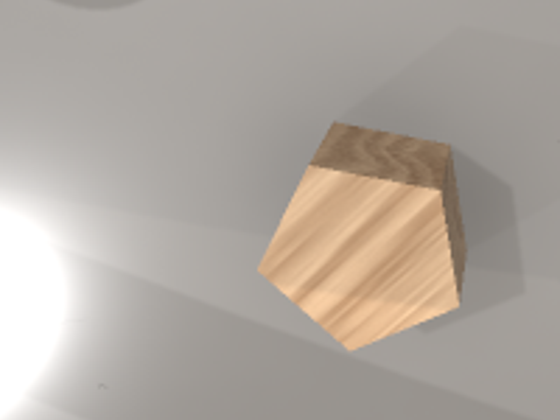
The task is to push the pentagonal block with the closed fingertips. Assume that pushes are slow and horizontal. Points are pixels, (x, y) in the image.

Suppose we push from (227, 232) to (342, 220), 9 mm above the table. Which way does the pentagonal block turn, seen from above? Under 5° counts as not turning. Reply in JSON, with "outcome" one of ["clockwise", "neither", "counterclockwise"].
{"outcome": "neither"}
